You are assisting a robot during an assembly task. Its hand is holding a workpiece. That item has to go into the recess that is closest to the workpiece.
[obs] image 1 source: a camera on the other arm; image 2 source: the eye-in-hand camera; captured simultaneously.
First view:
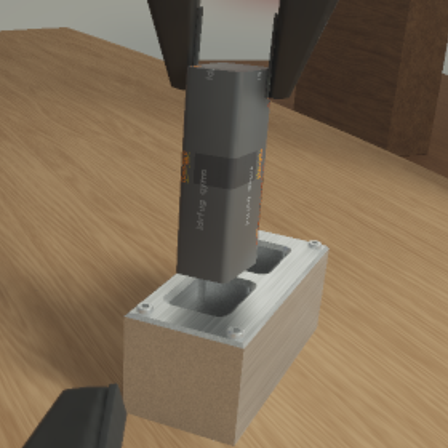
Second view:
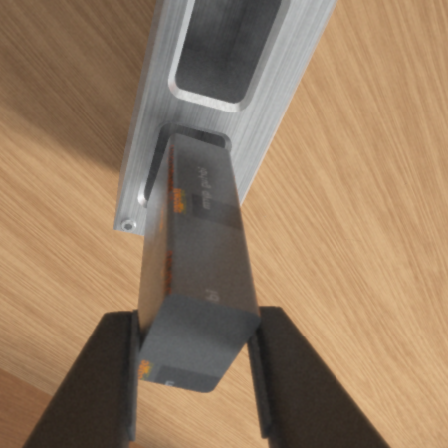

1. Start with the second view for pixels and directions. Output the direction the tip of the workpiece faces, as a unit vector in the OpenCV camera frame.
[0.03, -0.71, 0.70]
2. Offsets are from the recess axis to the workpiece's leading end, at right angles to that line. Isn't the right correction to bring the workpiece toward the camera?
No
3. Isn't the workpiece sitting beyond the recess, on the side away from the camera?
No
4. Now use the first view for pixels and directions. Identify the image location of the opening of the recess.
(211, 291)
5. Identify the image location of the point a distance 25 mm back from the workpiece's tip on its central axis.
(221, 203)
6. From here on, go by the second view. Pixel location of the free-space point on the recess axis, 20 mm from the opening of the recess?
(184, 206)
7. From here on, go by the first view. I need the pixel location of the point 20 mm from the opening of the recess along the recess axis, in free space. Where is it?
(215, 243)
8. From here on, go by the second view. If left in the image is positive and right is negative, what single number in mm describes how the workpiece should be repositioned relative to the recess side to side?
+1.4 mm
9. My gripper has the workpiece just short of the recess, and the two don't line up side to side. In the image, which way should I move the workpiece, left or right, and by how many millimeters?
Left, 1.4 mm
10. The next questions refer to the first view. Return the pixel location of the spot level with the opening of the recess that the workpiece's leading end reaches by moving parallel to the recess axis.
(215, 289)
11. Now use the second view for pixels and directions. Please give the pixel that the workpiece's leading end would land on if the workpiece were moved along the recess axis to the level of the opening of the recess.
(186, 167)
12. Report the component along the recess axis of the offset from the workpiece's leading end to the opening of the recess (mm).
9.4
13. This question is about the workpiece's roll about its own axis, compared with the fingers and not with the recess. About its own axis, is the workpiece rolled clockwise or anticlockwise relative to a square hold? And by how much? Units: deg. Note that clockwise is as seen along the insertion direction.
21° clockwise
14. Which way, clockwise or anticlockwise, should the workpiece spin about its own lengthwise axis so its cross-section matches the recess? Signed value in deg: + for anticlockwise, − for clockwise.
3
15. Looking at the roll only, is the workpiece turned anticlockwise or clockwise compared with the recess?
Clockwise
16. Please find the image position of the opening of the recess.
(182, 173)
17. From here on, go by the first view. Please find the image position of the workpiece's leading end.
(217, 267)
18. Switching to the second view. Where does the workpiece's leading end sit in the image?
(187, 182)
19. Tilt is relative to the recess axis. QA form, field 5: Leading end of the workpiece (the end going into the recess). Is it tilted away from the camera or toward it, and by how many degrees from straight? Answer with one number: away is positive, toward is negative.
4°
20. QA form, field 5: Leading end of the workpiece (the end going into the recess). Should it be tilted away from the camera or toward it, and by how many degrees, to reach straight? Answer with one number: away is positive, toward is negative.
-4°
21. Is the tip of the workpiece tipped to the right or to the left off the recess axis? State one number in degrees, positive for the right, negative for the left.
1
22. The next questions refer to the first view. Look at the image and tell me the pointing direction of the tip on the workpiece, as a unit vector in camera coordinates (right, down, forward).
[-0.09, 0.87, 0.49]
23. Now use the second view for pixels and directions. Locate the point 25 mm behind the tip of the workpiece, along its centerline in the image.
(188, 222)
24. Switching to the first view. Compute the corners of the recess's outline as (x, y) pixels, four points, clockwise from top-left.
(165, 300), (200, 270), (254, 283), (223, 315)
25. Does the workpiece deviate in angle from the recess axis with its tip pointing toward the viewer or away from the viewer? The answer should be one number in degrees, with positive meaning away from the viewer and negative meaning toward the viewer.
-4
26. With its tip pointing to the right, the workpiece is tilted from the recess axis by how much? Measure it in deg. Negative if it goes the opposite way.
1
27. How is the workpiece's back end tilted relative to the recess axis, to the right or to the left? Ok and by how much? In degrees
1° left
